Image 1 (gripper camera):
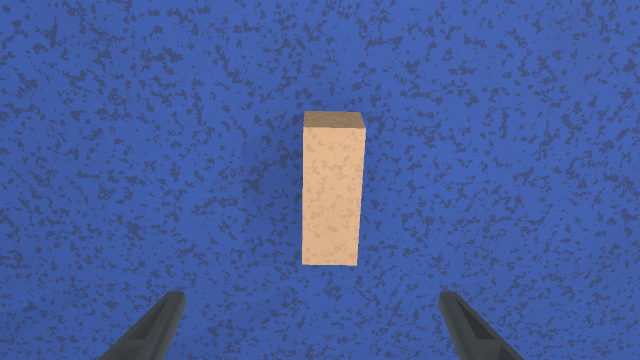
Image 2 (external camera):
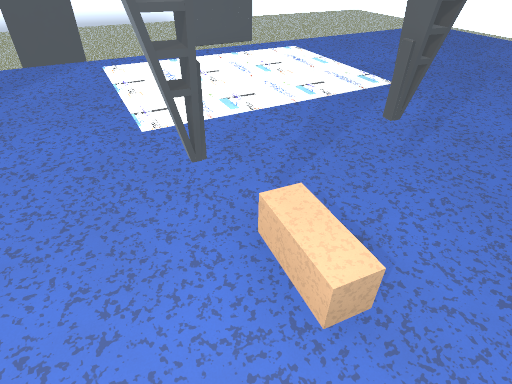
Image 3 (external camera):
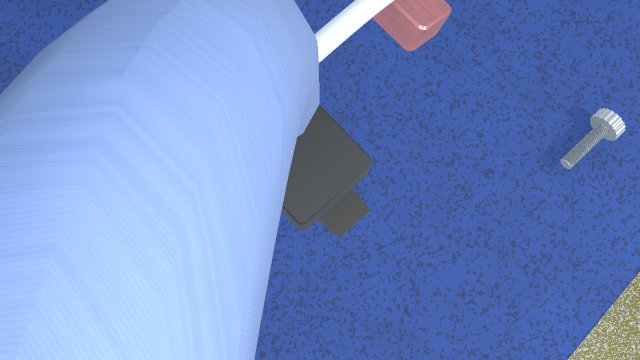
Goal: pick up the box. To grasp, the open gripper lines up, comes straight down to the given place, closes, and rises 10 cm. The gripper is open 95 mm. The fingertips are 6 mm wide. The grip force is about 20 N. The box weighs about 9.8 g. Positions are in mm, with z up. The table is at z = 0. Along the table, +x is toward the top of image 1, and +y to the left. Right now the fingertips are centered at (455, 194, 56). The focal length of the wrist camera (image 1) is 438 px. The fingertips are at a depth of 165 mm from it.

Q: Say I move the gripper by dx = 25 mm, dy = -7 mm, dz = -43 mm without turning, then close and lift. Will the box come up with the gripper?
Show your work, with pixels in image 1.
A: Open fingertips: (221, 189) and (436, 190)
Their height above the table: 13 mm
Way in: clear.
The fingers overlap it by 12 mm from their tips.
Width at the pads: 23 mm
Once gripped, the pads press on it head-on.
Weight: about 9.8 g
Center of mass: (330, 188), 1 mm horizontally from the middle of where it's gripped
The pads can hold that.
Answer: Yes
